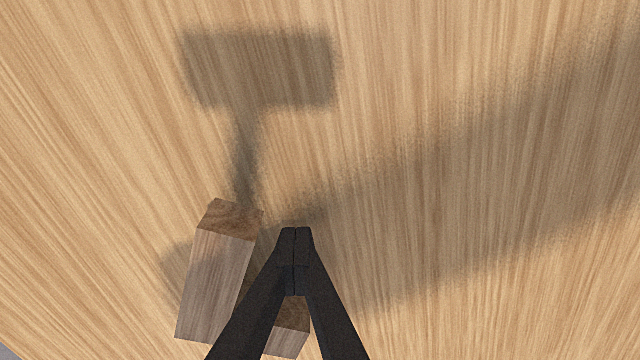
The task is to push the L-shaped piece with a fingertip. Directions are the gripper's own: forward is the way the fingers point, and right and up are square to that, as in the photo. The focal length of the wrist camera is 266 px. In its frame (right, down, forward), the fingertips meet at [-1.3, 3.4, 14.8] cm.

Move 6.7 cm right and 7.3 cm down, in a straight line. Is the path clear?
Yes.
